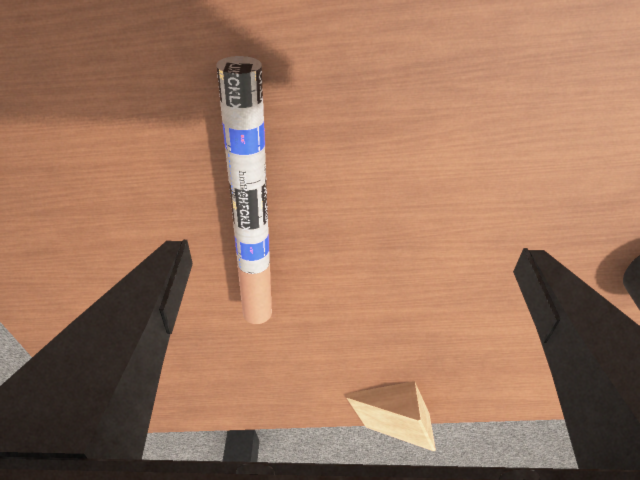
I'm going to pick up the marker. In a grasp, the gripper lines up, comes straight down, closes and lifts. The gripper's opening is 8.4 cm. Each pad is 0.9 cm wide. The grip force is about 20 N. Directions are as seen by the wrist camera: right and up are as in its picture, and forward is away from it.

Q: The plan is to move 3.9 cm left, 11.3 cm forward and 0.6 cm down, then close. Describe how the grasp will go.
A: It's held firmly, and lifts cleanly.
